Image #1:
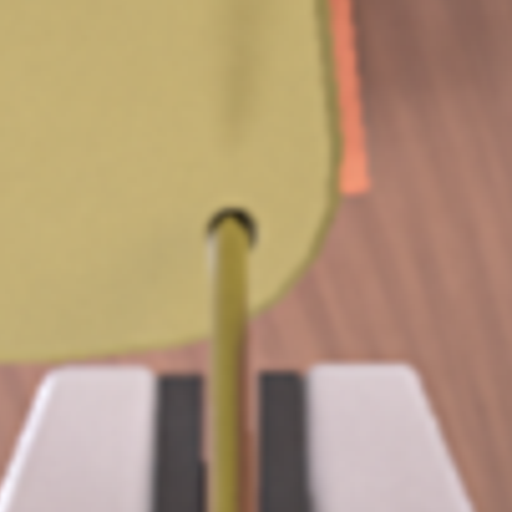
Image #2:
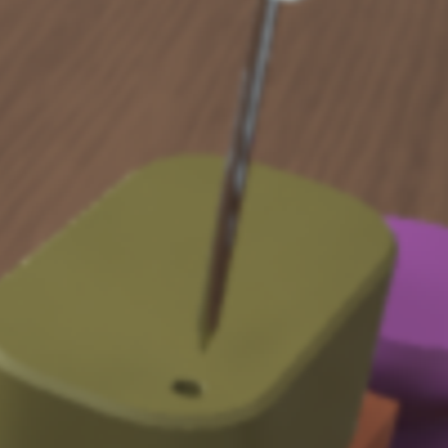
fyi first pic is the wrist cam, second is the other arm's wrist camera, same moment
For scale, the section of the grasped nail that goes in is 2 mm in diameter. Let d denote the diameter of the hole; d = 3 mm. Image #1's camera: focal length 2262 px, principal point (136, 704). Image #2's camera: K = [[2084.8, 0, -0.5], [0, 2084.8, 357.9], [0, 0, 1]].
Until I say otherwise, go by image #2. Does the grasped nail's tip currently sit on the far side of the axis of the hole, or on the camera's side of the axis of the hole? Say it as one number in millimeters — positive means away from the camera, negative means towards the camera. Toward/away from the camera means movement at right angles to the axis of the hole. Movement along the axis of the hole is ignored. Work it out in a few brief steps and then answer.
Image #2: tip at (202, 352), hole at (188, 387)
Image #1: tip at (228, 218), hole at (232, 232)
Let g be the gap along the axis, d the offset away from image #2's camera, and s the offset to the right in image #2
s ≈ 0.7 mm
In image #2 it looks 3.3 mm out along the axis: 0.85 g + 0.53 d = 3.3
In image #1 it looks -0.8 mm out along the axis: 0.4 g - 0.83 d - 0.39 s = -0.8
Solving: g = 2.7 mm, d = 1.9 mm
Final answer: 1.9

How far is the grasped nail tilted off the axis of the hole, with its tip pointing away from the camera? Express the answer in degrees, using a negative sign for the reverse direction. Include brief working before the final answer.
Tip at (202, 352)
30 mm back along its center line: (260, 42)
If it were straight, that would be at (260, 42)
The difference has a component of 0.0 px away from the camera
At about 4.69 px/mm, that's 0.0 / 4.69 = 0.0 mm
Its rear end leans asin(0.0 / 30) = 0° that way
Final answer: 0

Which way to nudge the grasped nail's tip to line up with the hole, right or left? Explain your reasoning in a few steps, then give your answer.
Tip at (202, 352), hole at (188, 387)
Gap along the axis ≈ 2.7 mm
Pushed straight in, it lands at (197, 378)
Its miss has a component of 7.4 px right
Scale that way ≈ 11.21 px/mm
Offset = 7.4 / 11.21 = 0.7 mm
Final answer: left
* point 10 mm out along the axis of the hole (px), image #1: (233, 308)
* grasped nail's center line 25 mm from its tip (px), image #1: (230, 432)
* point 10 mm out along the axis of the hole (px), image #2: (206, 291)
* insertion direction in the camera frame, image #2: [-0.11, 0.84, 0.53]
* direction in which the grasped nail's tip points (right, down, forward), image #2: [-0.11, 0.84, 0.53]
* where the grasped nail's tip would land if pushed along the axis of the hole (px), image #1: (228, 200)
